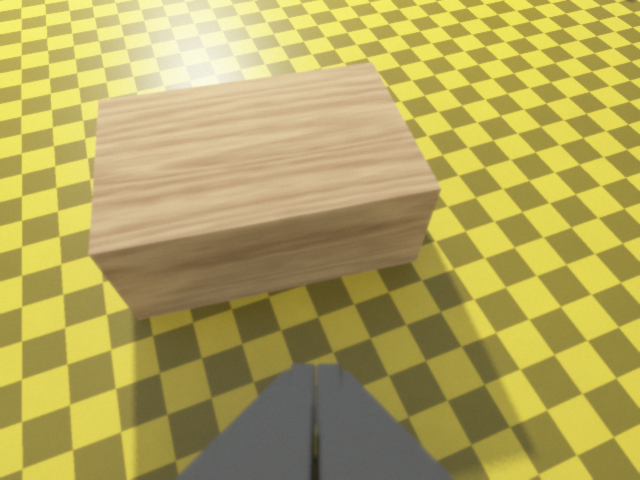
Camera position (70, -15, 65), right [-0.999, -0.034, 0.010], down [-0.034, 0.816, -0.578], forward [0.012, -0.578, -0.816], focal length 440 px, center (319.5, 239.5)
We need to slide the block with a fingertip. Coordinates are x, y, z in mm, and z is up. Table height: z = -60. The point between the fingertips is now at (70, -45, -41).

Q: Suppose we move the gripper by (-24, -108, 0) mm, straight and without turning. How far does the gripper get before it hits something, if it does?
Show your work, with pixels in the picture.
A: Path of the gripper's tip: (315, 393) to (391, 104)
Height above the table: 19 mm to 19 mm
After 39 mm, a finger hits the block at (333, 233).
Answer: About 39 mm
